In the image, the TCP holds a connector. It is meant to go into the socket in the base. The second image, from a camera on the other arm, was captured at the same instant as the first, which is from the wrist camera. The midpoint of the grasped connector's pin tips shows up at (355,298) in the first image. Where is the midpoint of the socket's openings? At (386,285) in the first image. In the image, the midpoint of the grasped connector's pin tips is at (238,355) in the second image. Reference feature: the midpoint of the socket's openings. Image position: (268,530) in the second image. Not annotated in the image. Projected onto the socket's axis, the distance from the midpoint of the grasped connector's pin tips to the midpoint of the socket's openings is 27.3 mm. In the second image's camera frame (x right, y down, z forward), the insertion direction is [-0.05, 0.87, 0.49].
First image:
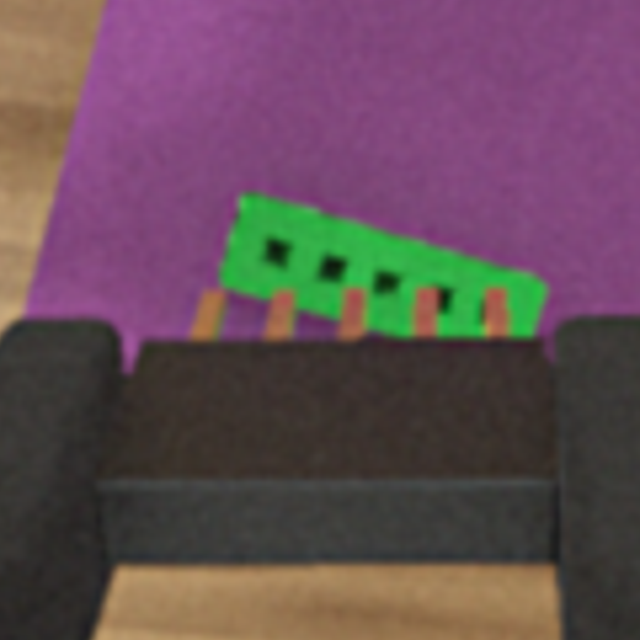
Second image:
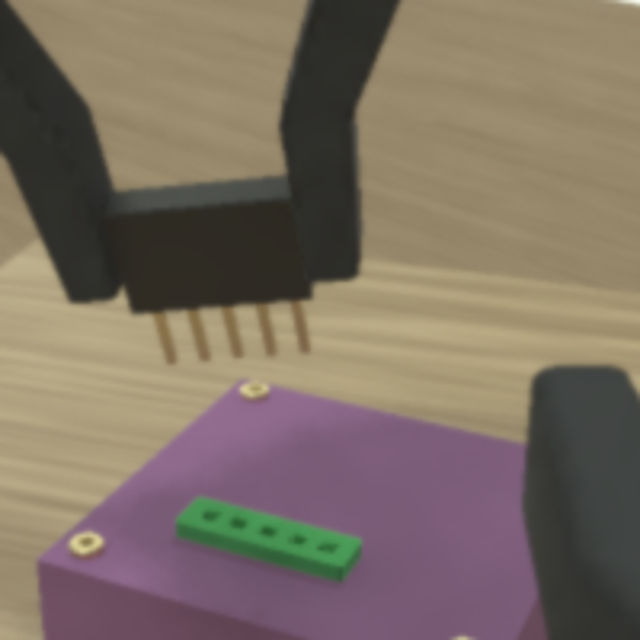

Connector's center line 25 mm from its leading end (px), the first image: (332,493)
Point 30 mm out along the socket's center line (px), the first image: (436,376)
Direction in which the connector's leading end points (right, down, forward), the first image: [-0.01, -0.51, 0.86]
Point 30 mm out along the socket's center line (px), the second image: (270,357)
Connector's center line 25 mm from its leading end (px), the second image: (204,214)
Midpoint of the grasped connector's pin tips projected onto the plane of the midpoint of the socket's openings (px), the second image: (238,510)
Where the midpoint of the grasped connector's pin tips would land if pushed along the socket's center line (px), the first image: (325,228)

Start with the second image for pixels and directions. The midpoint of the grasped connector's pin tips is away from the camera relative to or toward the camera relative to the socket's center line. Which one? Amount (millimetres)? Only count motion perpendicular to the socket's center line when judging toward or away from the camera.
Away, 6.0 mm

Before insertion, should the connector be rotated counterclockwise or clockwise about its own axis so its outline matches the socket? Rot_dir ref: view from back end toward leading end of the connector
Clockwise

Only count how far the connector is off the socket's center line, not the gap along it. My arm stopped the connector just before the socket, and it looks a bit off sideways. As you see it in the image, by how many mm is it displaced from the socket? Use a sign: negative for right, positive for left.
+4.7 mm

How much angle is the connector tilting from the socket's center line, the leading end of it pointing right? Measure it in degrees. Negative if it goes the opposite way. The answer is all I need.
+10.8

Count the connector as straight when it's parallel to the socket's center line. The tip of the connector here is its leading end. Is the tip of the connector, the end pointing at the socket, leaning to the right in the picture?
Yes

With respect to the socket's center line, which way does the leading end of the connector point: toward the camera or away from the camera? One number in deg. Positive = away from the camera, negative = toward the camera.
+12.9

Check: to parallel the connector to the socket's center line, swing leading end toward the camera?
Yes
